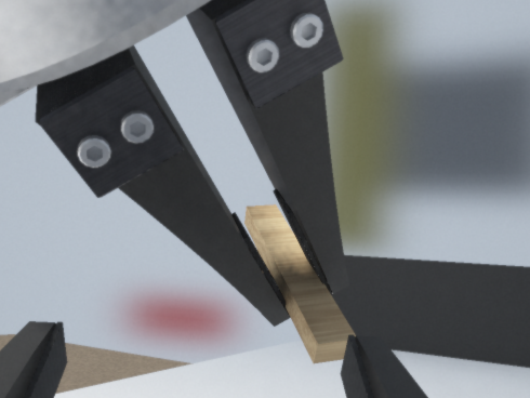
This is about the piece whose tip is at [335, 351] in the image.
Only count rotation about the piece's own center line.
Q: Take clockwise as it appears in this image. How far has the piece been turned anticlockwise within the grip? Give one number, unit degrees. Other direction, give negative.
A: -30
